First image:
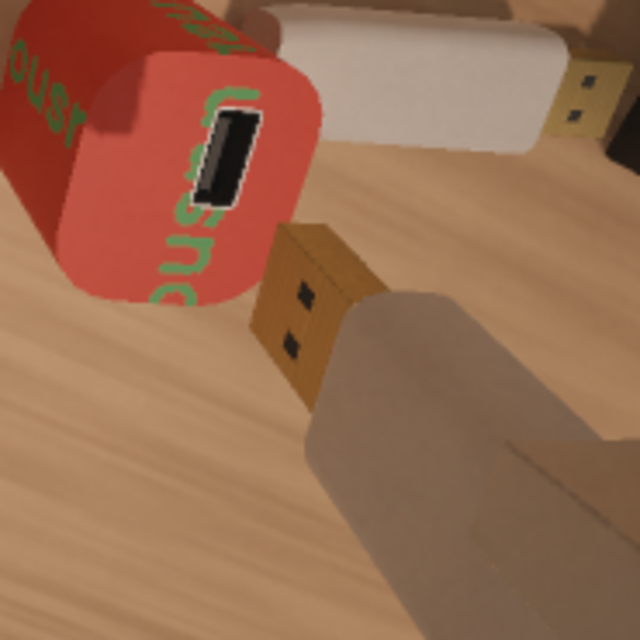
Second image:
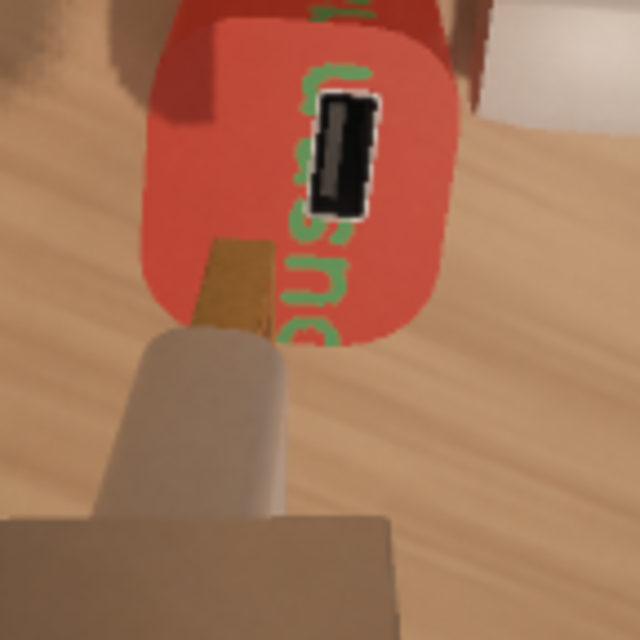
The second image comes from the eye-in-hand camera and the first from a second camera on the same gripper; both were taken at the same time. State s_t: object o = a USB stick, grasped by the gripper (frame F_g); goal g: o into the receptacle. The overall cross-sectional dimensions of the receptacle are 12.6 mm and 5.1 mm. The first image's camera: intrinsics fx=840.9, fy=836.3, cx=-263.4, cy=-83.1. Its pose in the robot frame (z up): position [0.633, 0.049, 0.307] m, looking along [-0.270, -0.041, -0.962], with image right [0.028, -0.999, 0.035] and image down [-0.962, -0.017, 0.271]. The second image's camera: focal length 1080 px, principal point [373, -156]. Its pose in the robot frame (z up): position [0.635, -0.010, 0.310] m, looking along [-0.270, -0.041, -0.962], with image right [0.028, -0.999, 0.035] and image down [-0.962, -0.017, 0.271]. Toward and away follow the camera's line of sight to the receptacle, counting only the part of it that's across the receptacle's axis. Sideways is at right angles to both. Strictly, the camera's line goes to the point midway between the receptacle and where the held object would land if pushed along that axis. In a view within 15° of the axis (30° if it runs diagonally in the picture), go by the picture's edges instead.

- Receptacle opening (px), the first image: [225, 158]
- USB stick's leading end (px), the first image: [285, 276]
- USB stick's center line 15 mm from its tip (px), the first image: [403, 416]
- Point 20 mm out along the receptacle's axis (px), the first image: [352, 275]
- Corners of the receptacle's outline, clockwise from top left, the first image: [218, 108], [261, 112], [232, 206], [190, 203]
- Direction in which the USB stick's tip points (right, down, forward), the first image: [0.03, -0.30, 0.95]
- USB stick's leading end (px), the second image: [244, 307]
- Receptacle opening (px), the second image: [342, 156]
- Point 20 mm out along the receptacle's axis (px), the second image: [344, 306]
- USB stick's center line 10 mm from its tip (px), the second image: [221, 419]
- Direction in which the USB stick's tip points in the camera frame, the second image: [0.03, -0.30, 0.95]
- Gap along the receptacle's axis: 0.0209 m
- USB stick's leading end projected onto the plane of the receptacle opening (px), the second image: [263, 149]
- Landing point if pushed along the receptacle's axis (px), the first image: [166, 153]
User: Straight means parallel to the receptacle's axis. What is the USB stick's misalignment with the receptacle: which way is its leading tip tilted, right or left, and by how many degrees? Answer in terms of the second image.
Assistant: Right, 4 degrees
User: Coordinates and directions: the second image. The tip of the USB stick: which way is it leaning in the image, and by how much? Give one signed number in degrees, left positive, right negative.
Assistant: -4°
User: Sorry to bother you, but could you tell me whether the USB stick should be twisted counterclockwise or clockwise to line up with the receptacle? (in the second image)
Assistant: Clockwise
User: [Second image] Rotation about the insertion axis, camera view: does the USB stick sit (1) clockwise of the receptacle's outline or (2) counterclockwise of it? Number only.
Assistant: 2
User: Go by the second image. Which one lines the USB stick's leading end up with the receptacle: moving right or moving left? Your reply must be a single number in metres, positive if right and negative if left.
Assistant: 0.0072
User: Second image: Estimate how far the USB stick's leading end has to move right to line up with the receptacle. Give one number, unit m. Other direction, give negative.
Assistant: 0.0072
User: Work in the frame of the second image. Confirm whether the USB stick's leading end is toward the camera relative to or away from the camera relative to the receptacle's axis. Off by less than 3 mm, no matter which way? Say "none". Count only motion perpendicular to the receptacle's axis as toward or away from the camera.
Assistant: none
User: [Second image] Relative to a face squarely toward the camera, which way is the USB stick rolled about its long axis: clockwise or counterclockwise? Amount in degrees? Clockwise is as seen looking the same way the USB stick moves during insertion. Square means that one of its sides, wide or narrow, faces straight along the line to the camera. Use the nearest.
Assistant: Counterclockwise, 9 degrees
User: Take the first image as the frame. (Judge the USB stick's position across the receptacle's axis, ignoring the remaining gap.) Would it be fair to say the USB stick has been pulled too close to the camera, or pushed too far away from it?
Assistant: pulled
